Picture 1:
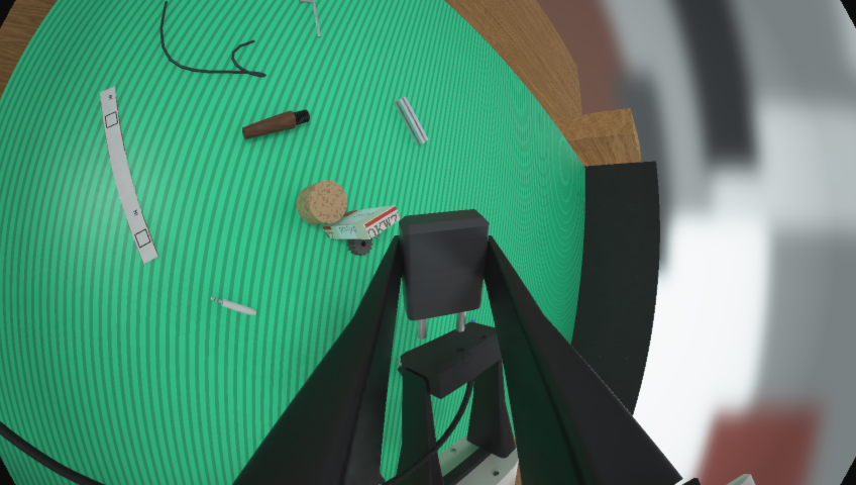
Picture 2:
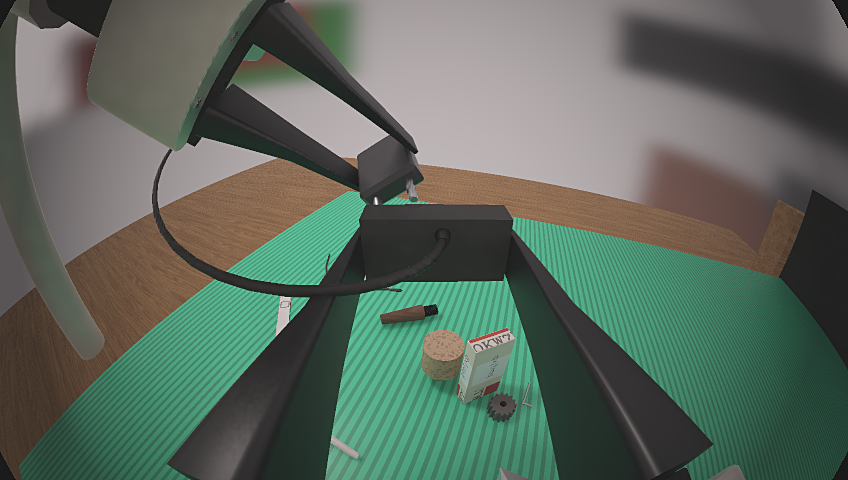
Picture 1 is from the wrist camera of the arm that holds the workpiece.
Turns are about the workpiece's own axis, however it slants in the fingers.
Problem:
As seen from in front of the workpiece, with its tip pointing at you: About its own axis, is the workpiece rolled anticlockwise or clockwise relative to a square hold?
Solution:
Clockwise
